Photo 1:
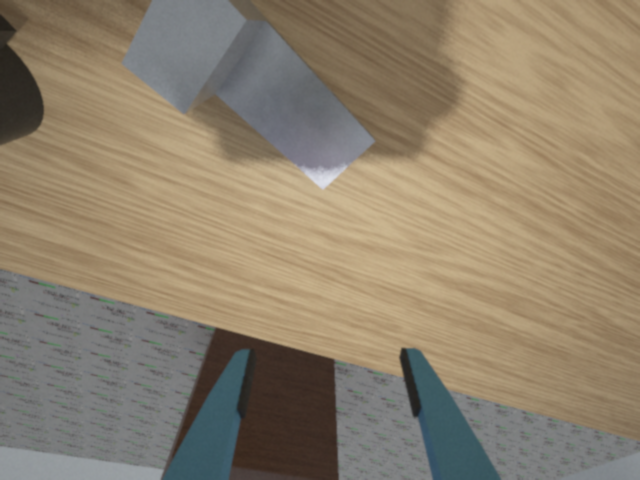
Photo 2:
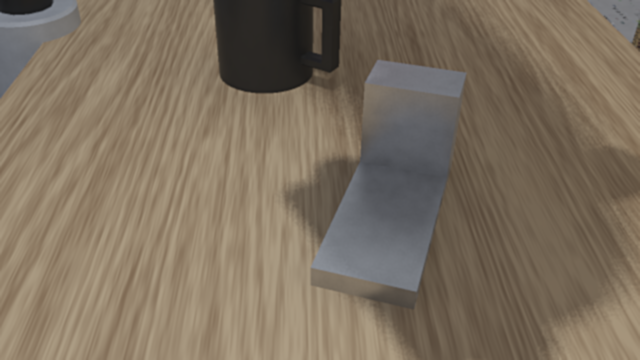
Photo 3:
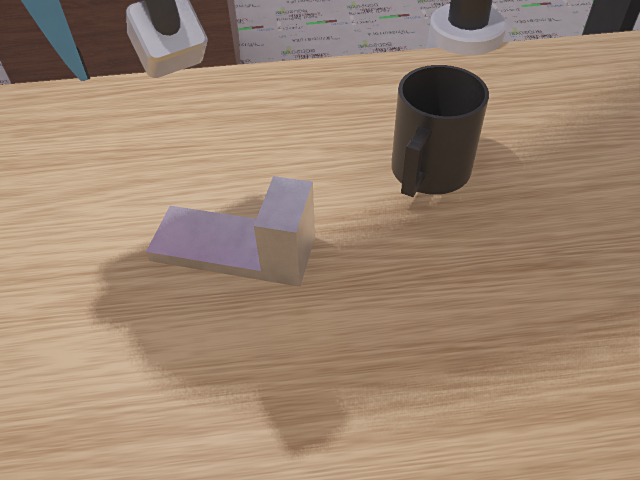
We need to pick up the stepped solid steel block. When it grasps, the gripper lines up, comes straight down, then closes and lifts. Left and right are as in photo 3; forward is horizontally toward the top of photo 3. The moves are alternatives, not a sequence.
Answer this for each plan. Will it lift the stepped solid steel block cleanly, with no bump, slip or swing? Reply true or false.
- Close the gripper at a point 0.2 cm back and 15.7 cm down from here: false
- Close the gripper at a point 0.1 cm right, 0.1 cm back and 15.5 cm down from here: false
